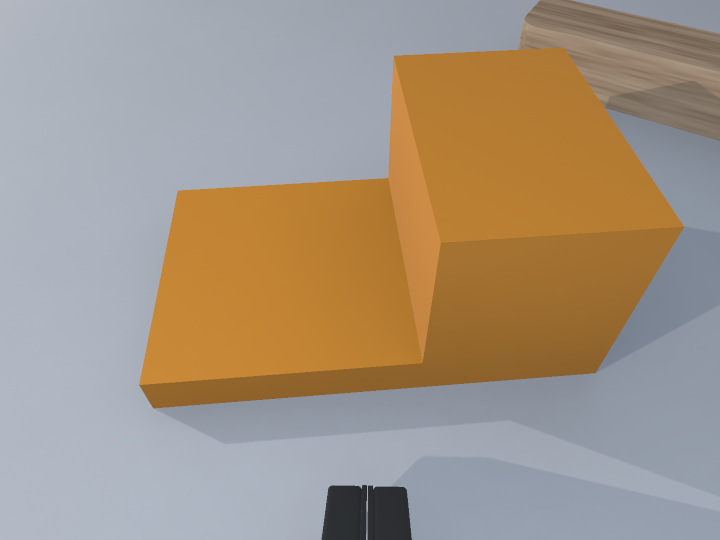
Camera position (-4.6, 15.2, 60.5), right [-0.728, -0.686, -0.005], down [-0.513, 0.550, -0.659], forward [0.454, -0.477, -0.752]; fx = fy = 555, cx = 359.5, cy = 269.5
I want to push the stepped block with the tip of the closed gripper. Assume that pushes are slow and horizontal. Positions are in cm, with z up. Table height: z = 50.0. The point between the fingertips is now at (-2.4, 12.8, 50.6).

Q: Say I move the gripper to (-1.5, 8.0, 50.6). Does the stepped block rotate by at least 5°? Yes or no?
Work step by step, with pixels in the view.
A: The push goes from (367, 510) to (484, 314).
In the view, it goes mostly up.
The center of mass is at (440, 229). Projected to the push's height, it's at (435, 264).
The push's line passes right of the center of mass.
Pushing up, right of the center of mass, turns it counterclockwise.
Answer: Yes
